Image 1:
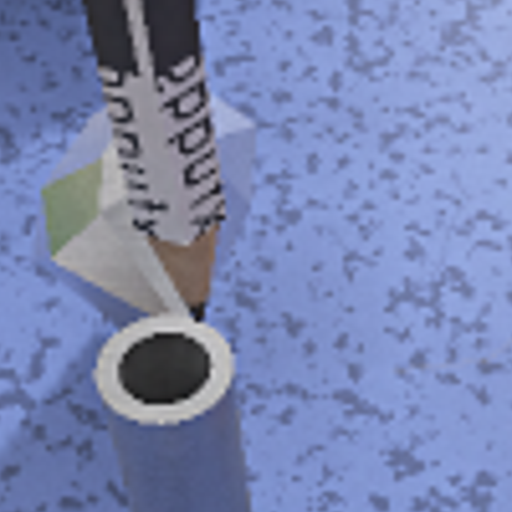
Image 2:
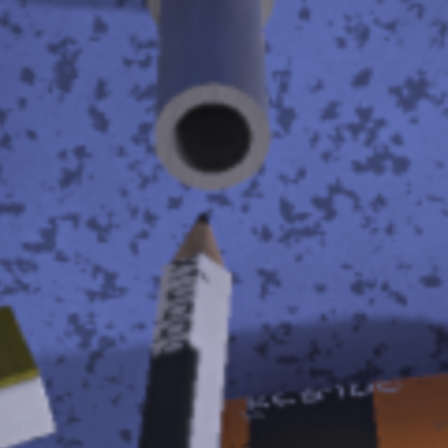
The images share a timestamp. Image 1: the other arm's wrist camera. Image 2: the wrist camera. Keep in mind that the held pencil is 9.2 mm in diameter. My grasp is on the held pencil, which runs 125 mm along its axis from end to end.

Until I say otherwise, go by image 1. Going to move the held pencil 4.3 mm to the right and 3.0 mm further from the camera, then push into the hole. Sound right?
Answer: Not yet. That move goes the wrong way. Tilt the held pencil's tail end 3 deg further from the camera, pivoting on its leading end. Shift the held pencil 4.3 mm to the left and 3.0 mm further from the camera. Then push it straight in.
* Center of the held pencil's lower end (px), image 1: [199, 319]
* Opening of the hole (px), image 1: [164, 368]
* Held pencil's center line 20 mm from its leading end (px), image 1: [172, 178]
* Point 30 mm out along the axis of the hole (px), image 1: [123, 155]
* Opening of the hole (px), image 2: [212, 138]
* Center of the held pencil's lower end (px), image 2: [203, 215]
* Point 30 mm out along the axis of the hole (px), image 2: [213, 262]
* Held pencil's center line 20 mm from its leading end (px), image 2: [193, 303]
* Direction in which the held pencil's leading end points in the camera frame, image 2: [0.07, -0.62, 0.78]
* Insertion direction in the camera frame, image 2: [0.01, -0.62, 0.78]
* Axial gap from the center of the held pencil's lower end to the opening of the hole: 10.4 mm
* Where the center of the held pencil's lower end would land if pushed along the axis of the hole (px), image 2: [203, 175]
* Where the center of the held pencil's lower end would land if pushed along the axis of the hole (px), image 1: [209, 383]
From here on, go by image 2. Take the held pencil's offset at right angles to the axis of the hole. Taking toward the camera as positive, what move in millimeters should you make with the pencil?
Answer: 5.1 mm
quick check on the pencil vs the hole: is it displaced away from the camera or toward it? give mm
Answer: away from the camera, 5.1 mm
